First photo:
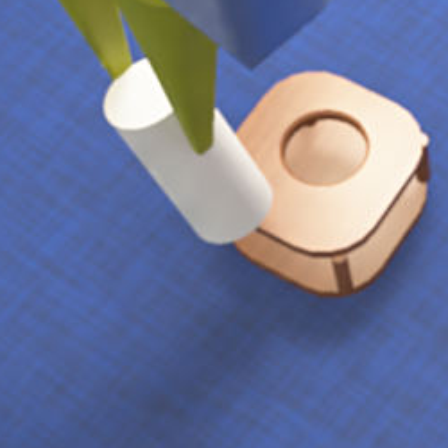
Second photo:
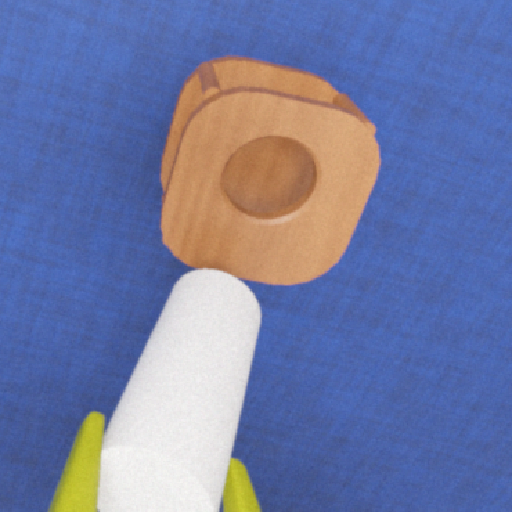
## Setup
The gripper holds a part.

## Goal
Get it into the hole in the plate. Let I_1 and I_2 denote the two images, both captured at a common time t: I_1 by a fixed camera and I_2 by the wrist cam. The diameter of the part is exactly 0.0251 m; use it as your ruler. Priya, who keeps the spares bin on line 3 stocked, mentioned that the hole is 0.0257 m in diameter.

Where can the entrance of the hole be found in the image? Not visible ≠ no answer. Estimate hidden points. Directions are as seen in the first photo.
[324, 147]
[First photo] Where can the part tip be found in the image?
[232, 208]
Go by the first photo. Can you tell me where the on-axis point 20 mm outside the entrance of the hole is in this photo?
[317, 112]
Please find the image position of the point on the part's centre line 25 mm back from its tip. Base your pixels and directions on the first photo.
[194, 156]
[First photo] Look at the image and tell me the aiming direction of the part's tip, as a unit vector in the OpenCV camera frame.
[0.29, 0.59, 0.75]
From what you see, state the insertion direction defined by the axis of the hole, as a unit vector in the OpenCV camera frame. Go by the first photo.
[0.00, 0.50, 0.86]
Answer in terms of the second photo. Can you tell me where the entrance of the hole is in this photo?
[271, 181]
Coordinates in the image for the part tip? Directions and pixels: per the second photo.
[214, 309]
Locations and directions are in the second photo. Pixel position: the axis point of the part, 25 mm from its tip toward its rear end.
[190, 379]
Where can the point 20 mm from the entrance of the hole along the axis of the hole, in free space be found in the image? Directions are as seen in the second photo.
[287, 224]
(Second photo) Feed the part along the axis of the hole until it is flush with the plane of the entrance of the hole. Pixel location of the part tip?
[210, 280]
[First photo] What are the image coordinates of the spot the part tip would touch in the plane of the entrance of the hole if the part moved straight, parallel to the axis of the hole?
[238, 226]
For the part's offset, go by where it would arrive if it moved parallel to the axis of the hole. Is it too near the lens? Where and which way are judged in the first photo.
Yes
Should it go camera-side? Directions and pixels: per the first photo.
No.
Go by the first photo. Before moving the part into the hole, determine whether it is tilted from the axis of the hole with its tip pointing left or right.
right
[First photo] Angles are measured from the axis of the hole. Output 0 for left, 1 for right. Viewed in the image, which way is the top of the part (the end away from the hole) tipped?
0
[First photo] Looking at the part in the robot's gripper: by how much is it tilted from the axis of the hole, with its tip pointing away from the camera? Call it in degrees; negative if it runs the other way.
-13
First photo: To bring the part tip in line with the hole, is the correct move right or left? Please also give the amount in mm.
30.9 mm right
